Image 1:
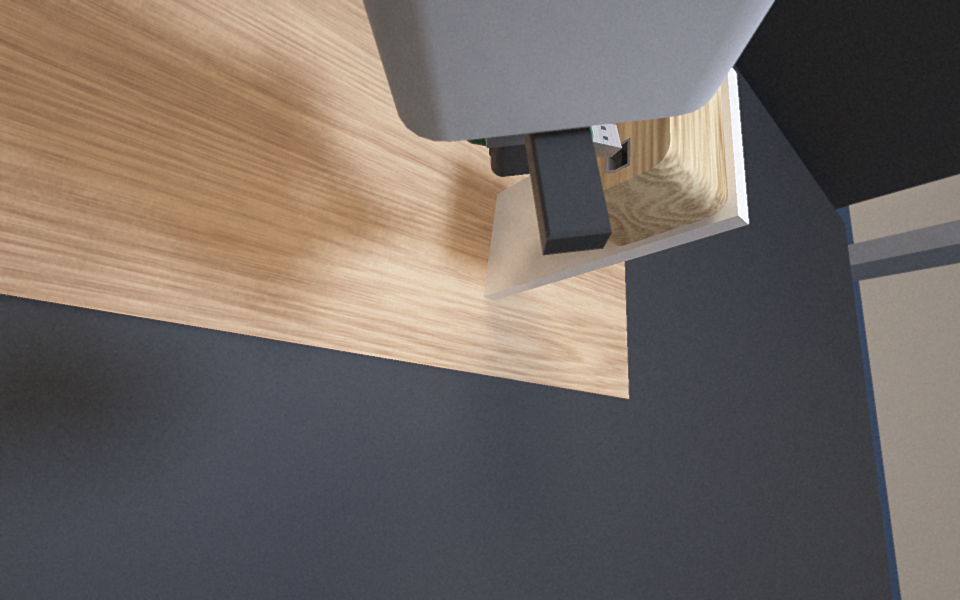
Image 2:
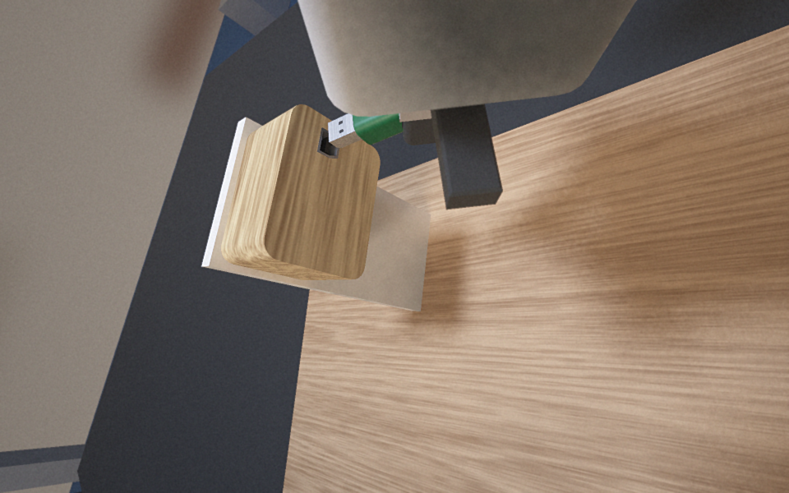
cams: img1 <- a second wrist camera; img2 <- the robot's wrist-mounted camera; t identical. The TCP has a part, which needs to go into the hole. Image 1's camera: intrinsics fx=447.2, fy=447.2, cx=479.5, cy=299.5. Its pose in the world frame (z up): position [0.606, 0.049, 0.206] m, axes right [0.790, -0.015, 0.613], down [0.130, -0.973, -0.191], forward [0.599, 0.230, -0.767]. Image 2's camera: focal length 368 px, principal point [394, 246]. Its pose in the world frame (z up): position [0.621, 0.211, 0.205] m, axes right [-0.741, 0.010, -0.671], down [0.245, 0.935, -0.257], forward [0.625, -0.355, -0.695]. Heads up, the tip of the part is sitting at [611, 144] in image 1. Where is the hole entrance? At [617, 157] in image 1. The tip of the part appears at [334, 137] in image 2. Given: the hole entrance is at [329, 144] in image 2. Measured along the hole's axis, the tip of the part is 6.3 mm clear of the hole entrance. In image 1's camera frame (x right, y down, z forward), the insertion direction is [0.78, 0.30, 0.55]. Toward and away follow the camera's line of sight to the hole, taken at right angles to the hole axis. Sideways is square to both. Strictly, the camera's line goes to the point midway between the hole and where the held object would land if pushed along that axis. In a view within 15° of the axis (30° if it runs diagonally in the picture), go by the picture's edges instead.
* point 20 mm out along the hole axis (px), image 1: [574, 124]
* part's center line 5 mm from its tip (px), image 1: [598, 141]
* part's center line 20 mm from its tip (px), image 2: [380, 116]
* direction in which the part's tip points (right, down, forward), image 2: [-0.87, 0.23, 0.43]
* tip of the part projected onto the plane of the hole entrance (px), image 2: [324, 141]
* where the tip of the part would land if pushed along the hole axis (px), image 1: [624, 154]

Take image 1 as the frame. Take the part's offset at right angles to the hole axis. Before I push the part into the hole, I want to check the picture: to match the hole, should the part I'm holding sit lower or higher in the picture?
lower

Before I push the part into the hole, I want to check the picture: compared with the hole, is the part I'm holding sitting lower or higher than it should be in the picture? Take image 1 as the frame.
higher

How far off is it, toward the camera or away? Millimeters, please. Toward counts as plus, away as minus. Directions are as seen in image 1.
+1.6 mm

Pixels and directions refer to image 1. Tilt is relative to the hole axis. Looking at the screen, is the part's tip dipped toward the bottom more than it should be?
No

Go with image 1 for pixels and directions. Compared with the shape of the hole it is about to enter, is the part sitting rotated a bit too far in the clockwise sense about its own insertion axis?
No

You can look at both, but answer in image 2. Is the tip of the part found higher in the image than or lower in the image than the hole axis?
higher

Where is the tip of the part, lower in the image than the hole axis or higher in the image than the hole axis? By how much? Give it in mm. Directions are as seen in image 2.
higher, 1.8 mm

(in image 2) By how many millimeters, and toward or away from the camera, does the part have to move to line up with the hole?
1.9 mm away from the camera.
